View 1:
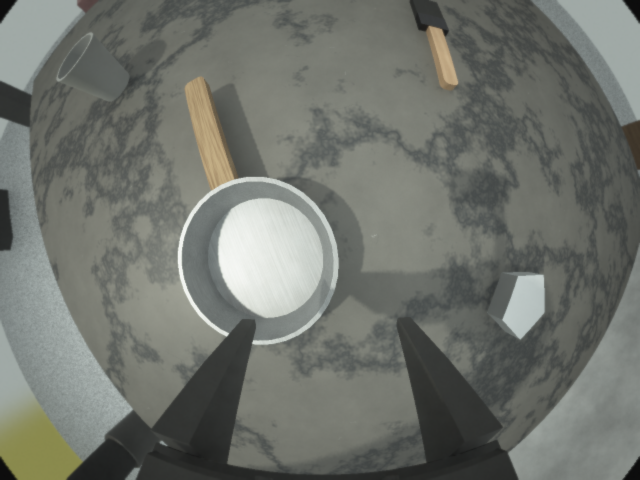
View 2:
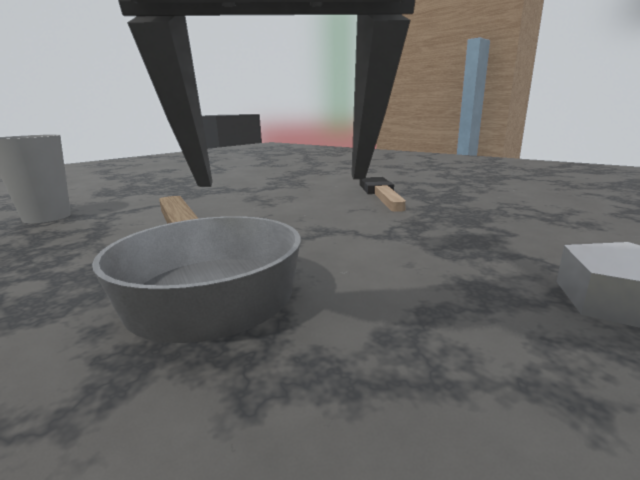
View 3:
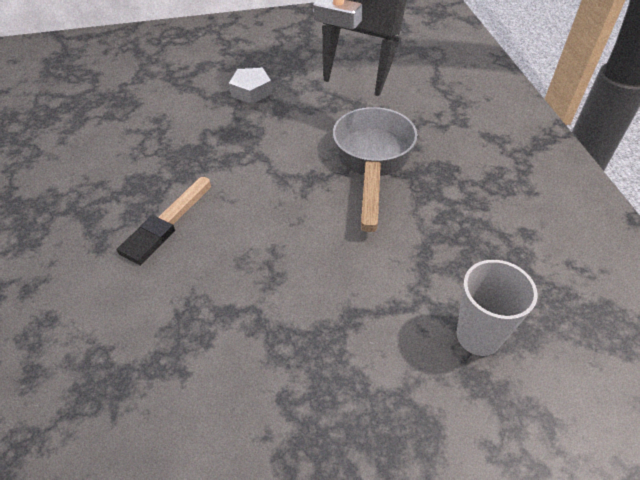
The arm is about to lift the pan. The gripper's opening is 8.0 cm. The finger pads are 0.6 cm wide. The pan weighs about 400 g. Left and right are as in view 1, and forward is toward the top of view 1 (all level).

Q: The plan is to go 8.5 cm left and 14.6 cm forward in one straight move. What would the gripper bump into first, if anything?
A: Nothing
